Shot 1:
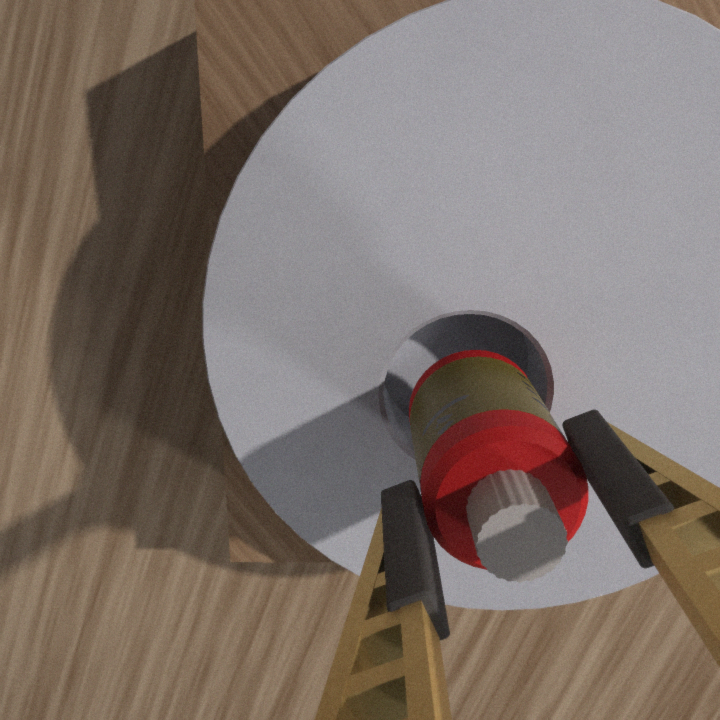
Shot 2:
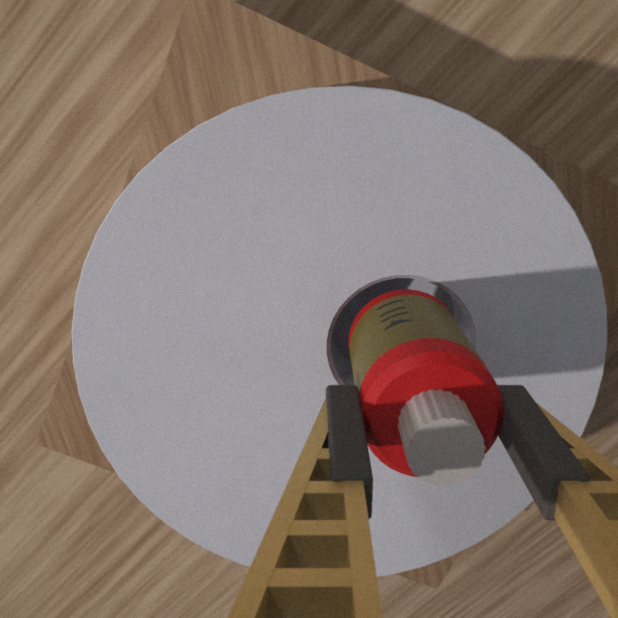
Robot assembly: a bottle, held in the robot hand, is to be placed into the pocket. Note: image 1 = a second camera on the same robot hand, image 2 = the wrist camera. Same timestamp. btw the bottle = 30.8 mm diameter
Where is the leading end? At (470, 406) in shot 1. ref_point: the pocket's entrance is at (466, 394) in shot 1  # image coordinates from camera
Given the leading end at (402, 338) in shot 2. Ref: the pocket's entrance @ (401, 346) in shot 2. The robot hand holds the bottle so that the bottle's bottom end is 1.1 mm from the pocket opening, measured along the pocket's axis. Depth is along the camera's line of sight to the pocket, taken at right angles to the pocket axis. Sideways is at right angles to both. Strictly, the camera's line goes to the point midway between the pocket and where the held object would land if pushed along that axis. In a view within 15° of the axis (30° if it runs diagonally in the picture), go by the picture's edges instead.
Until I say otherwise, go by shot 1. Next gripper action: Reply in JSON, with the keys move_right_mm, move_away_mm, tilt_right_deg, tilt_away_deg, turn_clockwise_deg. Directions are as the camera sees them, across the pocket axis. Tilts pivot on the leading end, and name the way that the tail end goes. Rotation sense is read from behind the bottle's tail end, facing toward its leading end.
{"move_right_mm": -0.1, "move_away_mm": -2.9, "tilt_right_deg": 0, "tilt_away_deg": 0, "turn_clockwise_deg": 0}
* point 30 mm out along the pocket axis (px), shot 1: (486, 449)
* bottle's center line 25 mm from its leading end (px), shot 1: (487, 452)
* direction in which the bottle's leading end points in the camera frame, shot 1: [0.00, -0.33, 0.94]
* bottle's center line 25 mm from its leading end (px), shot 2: (416, 376)
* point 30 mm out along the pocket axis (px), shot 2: (418, 394)
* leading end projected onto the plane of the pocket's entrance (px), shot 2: (401, 337)
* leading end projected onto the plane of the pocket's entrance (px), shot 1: (470, 404)
